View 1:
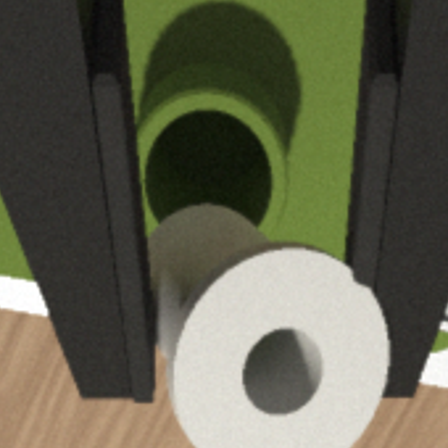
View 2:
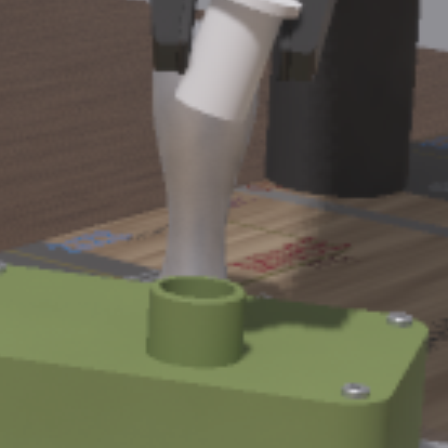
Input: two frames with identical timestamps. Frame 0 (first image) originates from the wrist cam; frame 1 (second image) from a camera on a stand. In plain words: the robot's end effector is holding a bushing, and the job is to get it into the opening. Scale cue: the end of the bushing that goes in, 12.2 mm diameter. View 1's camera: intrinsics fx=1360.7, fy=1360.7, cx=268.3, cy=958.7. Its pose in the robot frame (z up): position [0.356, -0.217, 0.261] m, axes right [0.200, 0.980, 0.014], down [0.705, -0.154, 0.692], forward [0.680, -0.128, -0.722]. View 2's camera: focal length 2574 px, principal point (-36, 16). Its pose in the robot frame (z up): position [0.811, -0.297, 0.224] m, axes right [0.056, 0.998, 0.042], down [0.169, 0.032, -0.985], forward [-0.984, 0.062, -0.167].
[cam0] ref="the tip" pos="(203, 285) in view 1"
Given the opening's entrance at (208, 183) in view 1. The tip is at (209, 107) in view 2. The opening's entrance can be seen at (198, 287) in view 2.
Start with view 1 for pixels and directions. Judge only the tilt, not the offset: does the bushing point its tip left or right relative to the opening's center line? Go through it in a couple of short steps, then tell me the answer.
Tip at (203, 285)
20 mm back along its center line: (277, 366)
If it were straight, that would be at (198, 377)
The difference has a component of 79.2 px right
At about 13.62 px/mm, that's 79.2 / 13.62 = 5.8 mm
Its back end leans asin(5.8 / 20) = 17° that way, so its tip points left
So: left

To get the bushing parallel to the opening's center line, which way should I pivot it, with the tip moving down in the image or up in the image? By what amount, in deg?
1° up
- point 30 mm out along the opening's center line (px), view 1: (202, 282)
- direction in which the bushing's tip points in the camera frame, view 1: [-0.30, -0.64, 0.70]
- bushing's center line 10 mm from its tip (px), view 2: (230, 52)
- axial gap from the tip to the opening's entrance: 31.1 mm
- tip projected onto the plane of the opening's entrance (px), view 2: (198, 287)
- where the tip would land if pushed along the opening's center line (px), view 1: (210, 181)

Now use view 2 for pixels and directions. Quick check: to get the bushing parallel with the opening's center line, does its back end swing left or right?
left

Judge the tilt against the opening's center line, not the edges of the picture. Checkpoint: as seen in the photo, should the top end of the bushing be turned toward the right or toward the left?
left
